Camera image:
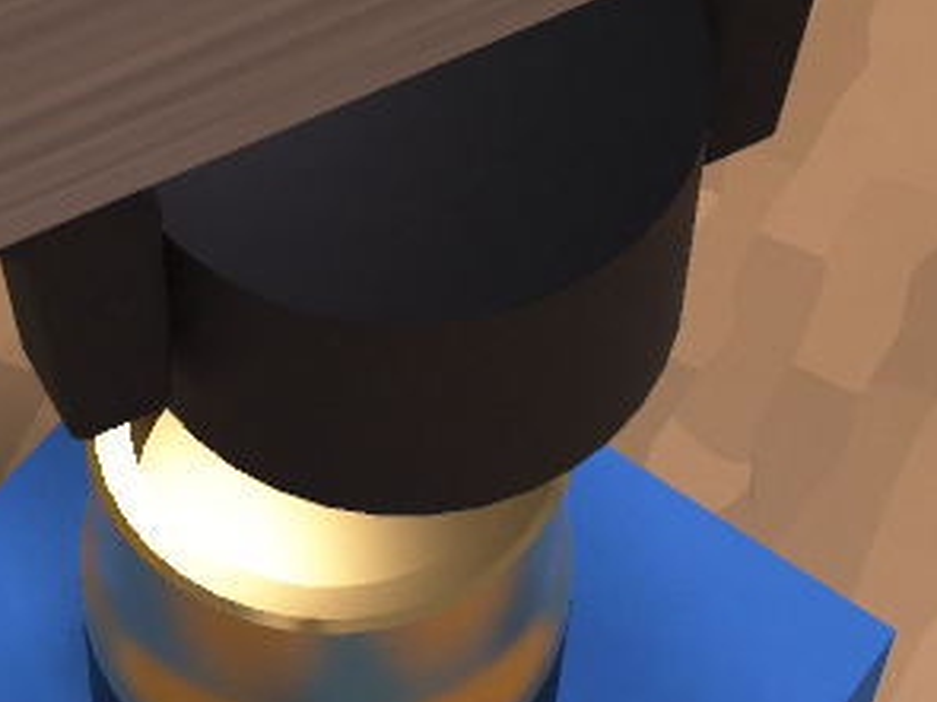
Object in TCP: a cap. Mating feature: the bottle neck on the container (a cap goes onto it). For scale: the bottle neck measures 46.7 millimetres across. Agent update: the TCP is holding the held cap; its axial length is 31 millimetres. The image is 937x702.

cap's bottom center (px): (402, 265)
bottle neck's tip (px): (330, 403)
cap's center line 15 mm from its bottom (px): (403, 170)
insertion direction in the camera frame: [-0.01, 0.63, 0.78]
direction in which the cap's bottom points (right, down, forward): [0.01, 0.62, 0.79]
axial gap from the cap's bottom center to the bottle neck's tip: 20.2 mm
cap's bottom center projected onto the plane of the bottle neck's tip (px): (395, 383)
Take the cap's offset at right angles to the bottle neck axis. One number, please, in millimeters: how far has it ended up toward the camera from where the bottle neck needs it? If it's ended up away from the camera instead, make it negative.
-2.5 mm
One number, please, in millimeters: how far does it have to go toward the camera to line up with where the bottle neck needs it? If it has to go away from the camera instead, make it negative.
+2.5 mm
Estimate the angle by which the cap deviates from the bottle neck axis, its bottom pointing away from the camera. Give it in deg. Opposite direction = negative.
1
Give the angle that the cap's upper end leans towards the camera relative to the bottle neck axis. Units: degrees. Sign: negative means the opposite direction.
1
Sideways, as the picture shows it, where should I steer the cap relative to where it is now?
Further left
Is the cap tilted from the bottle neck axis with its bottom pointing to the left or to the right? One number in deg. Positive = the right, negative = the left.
1
